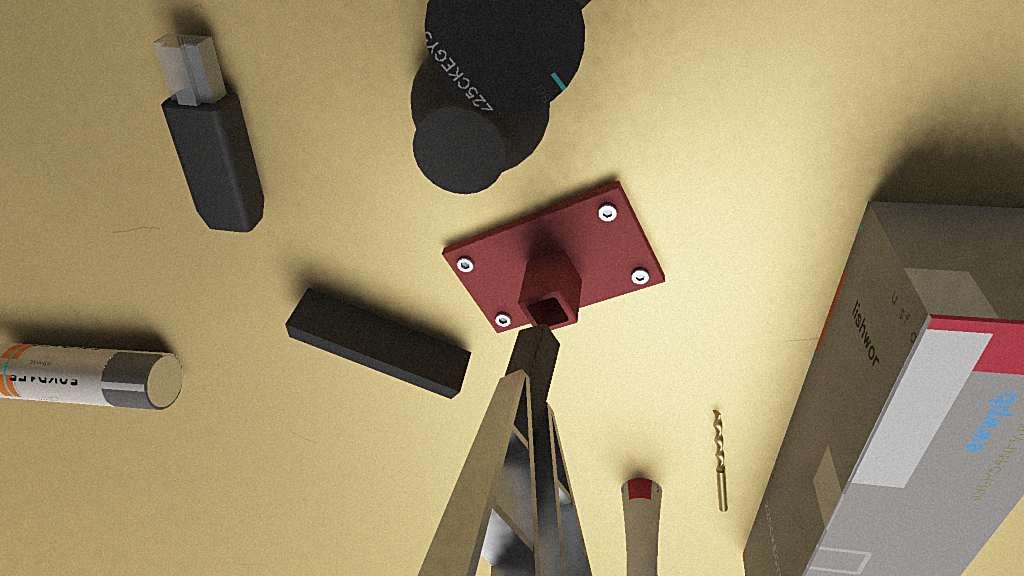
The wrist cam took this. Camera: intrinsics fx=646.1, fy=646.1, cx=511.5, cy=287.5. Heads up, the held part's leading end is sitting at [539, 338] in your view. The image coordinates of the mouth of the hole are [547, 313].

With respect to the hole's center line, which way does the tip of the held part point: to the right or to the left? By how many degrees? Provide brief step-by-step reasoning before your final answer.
Tip at [539, 338]
10 mm back along its center line: [531, 365]
If it were straight, that would be at [534, 364]
The difference has a component of 3.0 px to the left
At about 3.93 px/mm, that's 3.0 / 3.93 = 0.8 mm
Its back end leans asin(0.8 / 10) = 5° that way, so its tip points to the right
Answer: 5° right
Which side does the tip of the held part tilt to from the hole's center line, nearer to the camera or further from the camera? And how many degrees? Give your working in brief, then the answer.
If it were straight, the held part would be seen about 43° from end-on
It's seen about 46° from end-on
Its back end leans 46 - 43 = 3° further from the camera, so its tip points nearer to the camera
Answer: 3° nearer
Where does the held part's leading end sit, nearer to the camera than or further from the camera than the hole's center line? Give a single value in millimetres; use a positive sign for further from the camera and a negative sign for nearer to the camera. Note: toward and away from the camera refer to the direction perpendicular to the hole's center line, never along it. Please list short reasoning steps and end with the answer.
Tip at [539, 338], hole at [547, 313]
Gap along the axis ≈ 6.8 mm
Pushed straight in, it lands at [542, 321]
Its miss has a component of 9.0 px further from the camera
Scale that way ≈ 2.75 px/mm
Offset = 9.0 / 2.75 = 3.3 mm
Answer: +3.3
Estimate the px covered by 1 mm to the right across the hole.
3.7
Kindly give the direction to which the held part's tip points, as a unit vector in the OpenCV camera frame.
[0.23, -0.64, 0.73]
